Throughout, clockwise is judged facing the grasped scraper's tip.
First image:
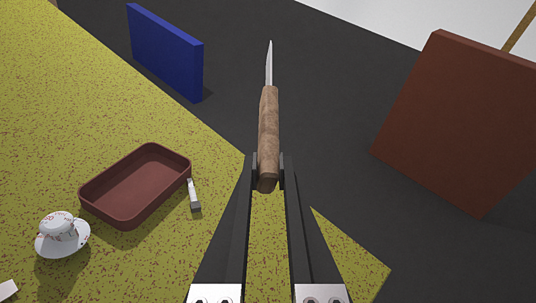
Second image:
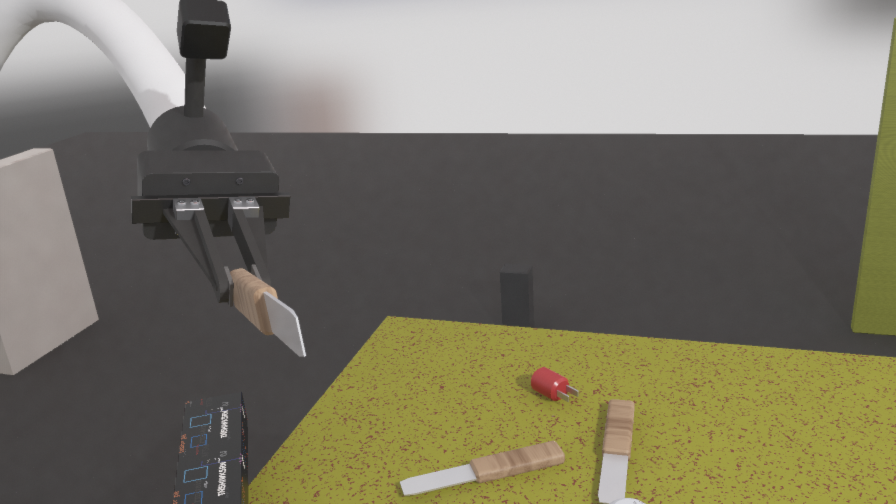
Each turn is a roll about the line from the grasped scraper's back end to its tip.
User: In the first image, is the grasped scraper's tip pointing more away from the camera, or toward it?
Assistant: Away
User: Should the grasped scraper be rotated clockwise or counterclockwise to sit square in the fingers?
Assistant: Clockwise
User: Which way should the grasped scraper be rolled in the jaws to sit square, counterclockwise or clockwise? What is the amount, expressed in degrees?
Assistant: Clockwise, 10.3°
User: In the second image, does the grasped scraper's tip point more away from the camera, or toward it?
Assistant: Toward
